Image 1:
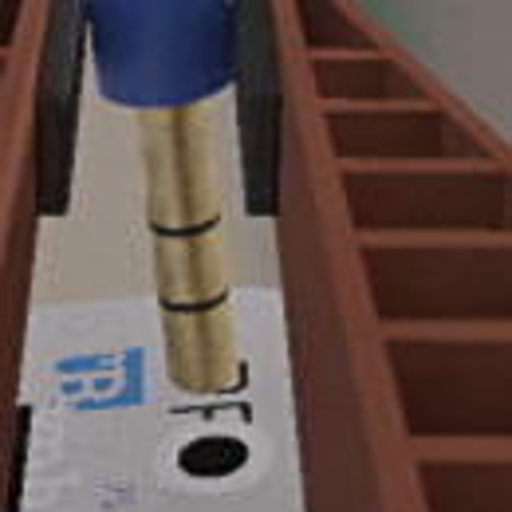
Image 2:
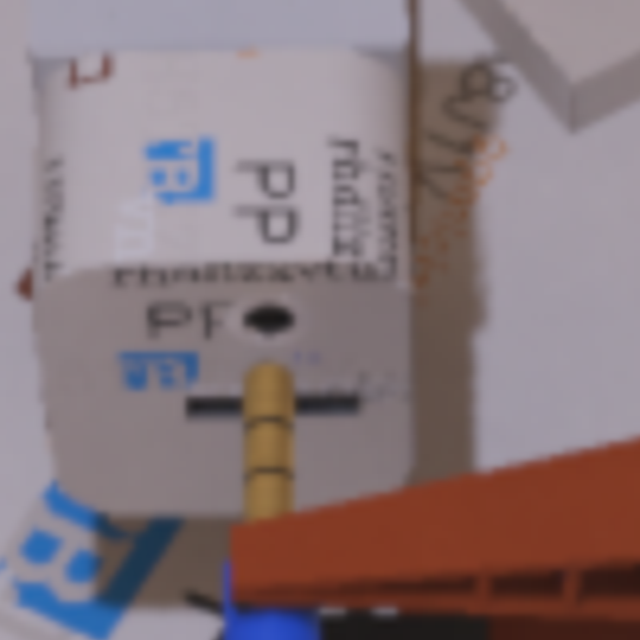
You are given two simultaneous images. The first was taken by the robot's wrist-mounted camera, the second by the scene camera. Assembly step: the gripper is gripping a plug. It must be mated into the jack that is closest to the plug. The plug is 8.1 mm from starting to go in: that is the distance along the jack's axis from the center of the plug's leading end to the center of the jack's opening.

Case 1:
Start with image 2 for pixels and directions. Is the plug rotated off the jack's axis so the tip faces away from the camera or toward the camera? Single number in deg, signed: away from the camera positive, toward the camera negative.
0.1
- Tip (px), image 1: [204, 381]
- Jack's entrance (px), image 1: [212, 456]
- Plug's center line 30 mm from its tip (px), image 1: [166, 78]
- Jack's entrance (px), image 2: [268, 319]
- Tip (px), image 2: [268, 371]
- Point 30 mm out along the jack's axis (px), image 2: [271, 517]
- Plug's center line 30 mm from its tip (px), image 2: [271, 573]
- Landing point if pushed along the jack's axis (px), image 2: [267, 319]
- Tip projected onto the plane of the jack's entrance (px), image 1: [213, 455]

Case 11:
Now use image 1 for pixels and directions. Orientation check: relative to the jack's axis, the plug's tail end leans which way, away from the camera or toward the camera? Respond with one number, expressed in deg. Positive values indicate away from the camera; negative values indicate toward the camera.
0.0
